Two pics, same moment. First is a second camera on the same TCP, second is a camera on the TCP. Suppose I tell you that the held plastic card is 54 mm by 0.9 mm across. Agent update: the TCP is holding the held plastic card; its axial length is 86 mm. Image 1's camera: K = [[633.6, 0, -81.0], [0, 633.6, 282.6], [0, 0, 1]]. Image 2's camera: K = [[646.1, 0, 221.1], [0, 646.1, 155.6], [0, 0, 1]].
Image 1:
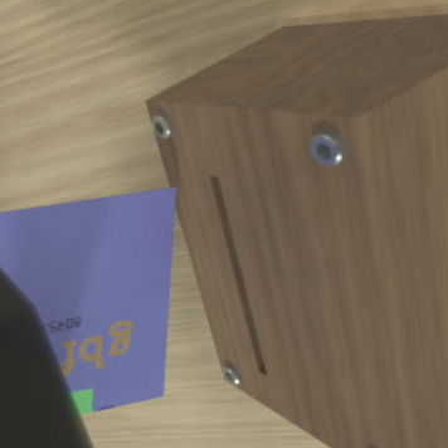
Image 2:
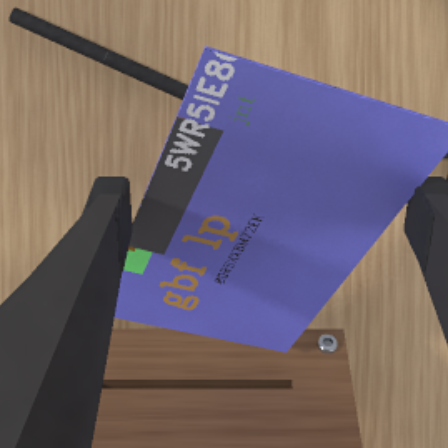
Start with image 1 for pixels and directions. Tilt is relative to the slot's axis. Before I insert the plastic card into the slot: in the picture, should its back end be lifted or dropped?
Dropped
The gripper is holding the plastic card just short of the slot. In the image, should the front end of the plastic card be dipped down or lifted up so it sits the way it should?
up
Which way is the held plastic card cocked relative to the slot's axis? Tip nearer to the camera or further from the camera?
further
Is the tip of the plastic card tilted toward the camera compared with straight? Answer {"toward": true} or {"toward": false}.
{"toward": false}
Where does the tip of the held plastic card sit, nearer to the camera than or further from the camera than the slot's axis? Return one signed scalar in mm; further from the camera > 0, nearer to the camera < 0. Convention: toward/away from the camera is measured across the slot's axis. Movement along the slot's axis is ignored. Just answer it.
5.2
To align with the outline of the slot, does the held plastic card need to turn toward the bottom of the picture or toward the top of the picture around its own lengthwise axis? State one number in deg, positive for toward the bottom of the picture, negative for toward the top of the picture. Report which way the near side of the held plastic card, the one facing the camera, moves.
0.0
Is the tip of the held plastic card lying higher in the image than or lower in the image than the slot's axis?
higher
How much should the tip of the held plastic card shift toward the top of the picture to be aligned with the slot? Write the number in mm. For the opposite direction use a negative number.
-5.2
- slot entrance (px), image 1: [240, 282]
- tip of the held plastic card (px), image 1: [168, 297]
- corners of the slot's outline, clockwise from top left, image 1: [209, 175], [217, 177], [267, 376], [259, 371]
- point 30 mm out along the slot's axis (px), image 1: [131, 345]
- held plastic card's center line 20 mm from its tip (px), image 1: [93, 311]
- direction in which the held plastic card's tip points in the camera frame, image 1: [0.96, -0.16, 0.21]
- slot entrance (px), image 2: [191, 384]
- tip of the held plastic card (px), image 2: [194, 332]
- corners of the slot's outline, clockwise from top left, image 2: [91, 379], [292, 379], [292, 388], [89, 388]
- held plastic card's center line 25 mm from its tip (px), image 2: [227, 279]
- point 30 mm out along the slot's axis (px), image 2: [187, 323]
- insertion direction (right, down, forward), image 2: [0.00, 0.74, 0.68]
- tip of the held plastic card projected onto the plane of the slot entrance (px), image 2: [195, 360]
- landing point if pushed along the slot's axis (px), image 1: [217, 269]
